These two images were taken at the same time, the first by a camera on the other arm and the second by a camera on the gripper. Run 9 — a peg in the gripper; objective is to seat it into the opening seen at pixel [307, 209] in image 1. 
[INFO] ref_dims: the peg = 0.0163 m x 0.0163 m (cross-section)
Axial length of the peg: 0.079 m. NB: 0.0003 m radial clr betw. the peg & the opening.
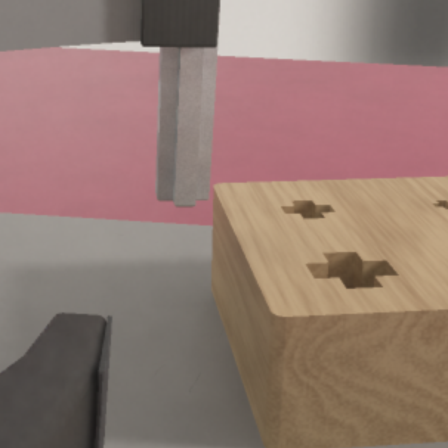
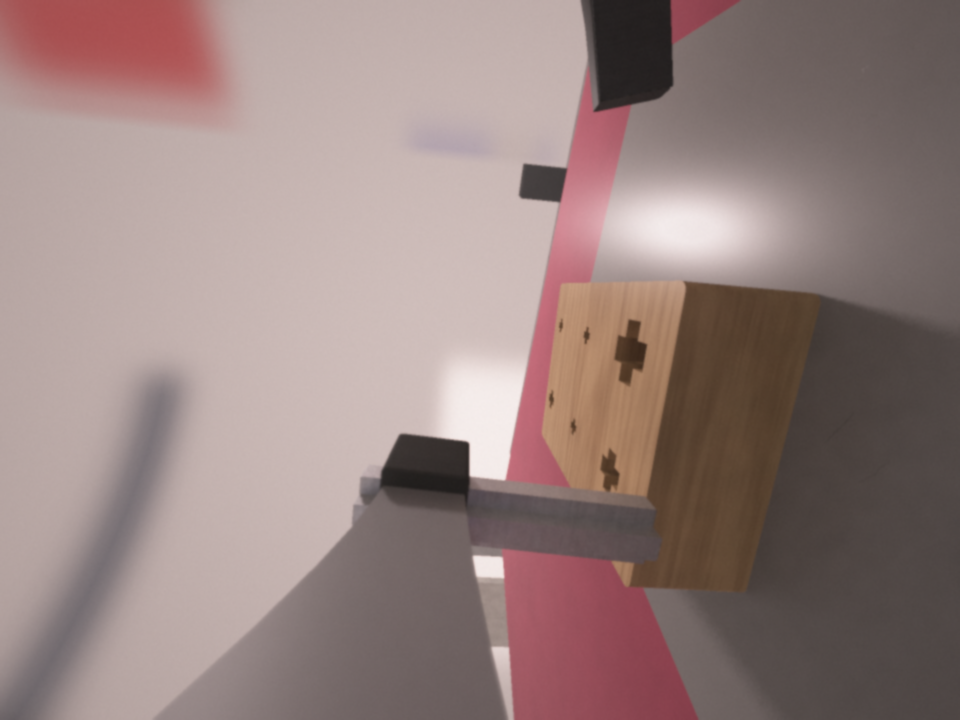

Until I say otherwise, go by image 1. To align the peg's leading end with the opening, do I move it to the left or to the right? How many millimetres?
right, 40.6 mm
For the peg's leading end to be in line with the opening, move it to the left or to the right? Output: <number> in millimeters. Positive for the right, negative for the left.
40.6
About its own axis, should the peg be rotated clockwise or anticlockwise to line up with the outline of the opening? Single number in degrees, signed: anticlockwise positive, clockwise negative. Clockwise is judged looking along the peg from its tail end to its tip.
0
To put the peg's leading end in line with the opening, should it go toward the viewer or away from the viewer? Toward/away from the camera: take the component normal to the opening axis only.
away
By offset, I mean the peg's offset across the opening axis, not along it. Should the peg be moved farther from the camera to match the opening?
Yes
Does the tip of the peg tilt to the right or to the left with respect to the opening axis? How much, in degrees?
left, 2°
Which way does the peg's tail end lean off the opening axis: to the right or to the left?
right
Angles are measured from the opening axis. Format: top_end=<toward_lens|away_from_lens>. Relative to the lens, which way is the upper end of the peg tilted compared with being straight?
top_end=toward_lens
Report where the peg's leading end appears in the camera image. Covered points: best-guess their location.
(181, 197)
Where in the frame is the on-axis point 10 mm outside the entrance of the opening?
(309, 180)
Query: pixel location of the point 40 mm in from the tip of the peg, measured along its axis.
(187, 73)
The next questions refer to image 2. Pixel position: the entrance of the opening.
(609, 471)
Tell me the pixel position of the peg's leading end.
(646, 529)
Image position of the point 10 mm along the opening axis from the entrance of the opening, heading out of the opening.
(584, 469)
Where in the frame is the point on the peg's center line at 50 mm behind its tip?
(466, 509)
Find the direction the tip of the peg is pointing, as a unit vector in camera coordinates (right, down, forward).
[0.99, 0.12, 0.03]
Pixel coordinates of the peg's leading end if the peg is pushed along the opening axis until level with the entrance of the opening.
(671, 531)
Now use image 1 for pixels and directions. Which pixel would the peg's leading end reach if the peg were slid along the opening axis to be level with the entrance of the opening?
(181, 218)
